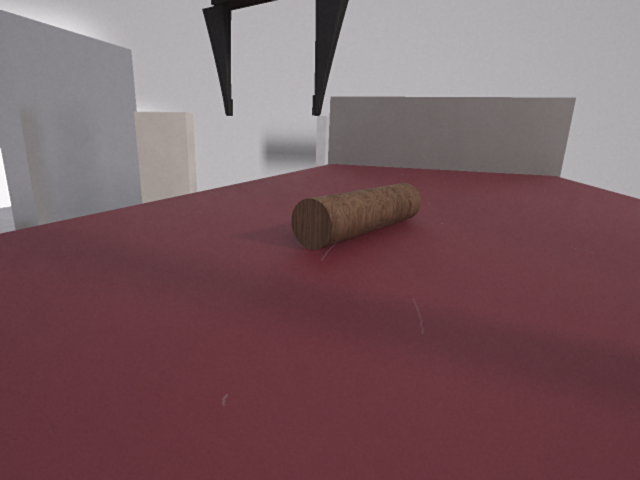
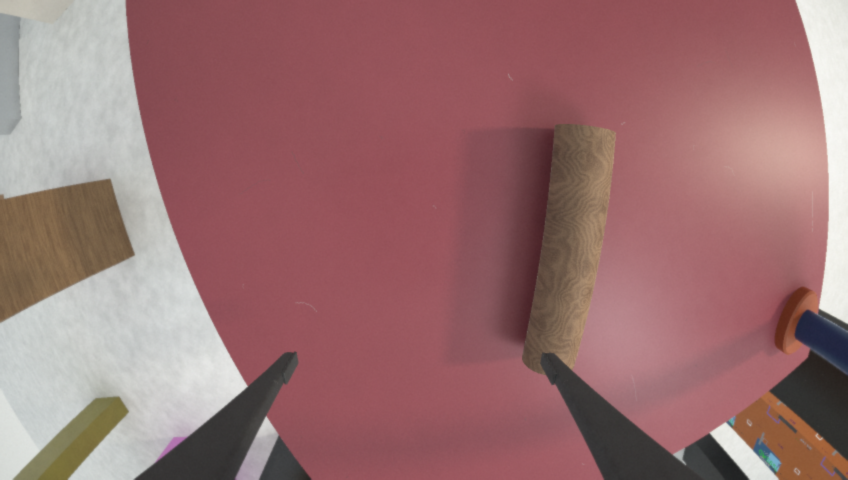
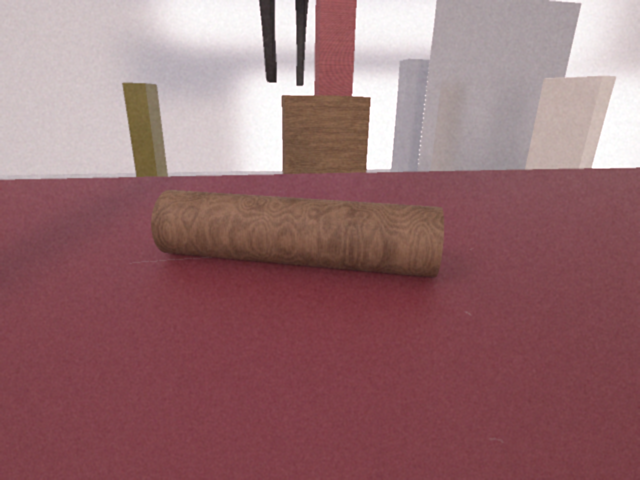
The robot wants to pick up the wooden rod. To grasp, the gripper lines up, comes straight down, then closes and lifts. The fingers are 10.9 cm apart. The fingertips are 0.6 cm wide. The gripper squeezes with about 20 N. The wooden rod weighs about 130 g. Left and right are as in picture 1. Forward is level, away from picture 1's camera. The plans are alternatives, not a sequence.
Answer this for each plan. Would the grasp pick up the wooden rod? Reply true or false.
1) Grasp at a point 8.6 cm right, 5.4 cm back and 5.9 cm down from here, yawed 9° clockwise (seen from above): false
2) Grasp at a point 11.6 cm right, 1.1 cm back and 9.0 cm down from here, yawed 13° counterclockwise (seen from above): true
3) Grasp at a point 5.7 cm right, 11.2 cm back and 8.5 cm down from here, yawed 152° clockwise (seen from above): false
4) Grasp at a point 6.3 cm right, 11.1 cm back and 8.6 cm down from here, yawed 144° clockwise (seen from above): false
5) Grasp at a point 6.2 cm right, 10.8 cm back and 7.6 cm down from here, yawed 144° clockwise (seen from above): false
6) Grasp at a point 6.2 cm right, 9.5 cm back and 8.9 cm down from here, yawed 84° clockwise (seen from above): false
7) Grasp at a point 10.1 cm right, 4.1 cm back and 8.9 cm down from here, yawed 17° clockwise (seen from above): true
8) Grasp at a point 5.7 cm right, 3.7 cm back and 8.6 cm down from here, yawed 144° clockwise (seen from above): false
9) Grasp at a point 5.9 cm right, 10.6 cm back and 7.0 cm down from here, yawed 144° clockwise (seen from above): false
